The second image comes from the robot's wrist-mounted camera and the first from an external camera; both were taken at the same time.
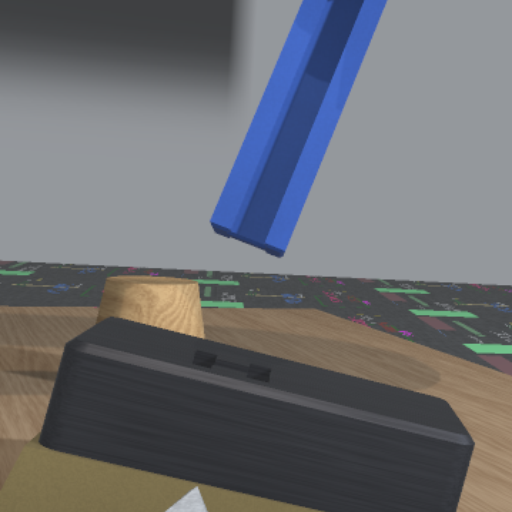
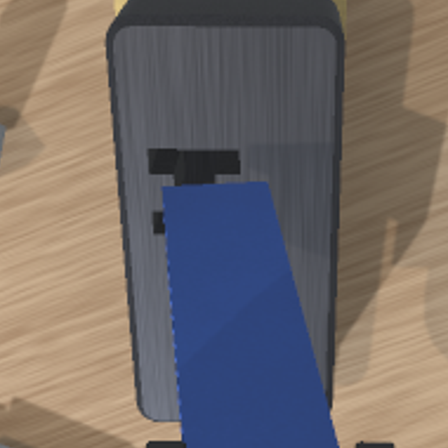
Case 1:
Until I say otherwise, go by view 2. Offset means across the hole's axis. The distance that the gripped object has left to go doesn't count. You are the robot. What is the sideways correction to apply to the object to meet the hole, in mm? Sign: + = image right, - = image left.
-5 mm
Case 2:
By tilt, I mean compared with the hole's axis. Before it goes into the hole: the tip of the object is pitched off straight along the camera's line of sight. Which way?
Toward the lens
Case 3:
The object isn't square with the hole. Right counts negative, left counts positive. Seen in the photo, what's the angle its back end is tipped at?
-9.2°
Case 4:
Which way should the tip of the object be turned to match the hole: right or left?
Right
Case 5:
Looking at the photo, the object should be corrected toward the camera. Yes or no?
No
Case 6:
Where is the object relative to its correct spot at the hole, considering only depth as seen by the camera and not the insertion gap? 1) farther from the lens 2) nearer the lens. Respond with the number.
2
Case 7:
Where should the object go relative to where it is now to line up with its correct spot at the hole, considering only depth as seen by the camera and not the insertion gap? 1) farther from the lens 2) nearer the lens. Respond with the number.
1
